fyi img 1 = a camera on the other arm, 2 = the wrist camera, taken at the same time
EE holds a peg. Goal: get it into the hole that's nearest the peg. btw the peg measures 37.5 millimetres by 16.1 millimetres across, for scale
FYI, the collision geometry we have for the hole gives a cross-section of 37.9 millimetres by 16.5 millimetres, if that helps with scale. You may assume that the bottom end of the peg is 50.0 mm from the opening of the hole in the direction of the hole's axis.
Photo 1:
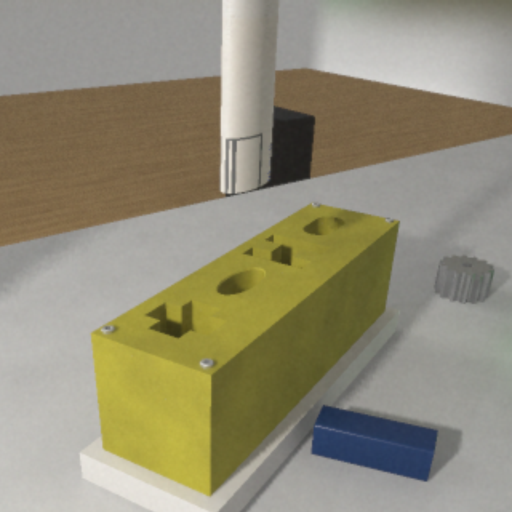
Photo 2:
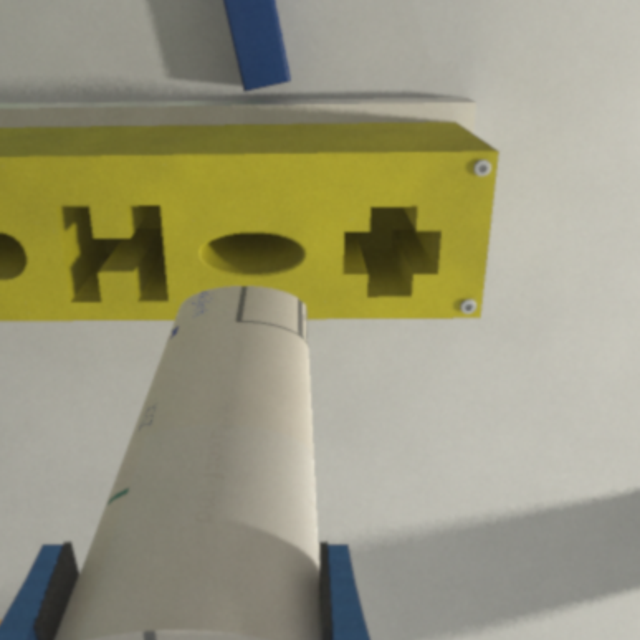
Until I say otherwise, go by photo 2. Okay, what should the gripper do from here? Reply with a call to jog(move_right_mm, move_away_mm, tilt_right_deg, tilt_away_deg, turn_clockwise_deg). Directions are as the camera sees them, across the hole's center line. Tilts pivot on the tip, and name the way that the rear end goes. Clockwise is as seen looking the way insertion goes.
jog(0.1, 0.1, 0, 0, 0)
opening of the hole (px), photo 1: (241, 280)
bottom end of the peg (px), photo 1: (245, 183)
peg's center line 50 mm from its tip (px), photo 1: (249, 67)
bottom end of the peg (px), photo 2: (242, 311)
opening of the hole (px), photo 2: (252, 254)
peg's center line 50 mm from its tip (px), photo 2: (227, 404)
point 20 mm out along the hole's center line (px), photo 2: (248, 274)
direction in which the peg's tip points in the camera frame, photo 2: [0.01, -0.38, 0.92]
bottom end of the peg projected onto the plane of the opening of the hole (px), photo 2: (252, 253)
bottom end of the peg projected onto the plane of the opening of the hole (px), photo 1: (242, 280)
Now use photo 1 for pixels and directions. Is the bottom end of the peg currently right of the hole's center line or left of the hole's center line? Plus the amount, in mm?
right, 0.2 mm
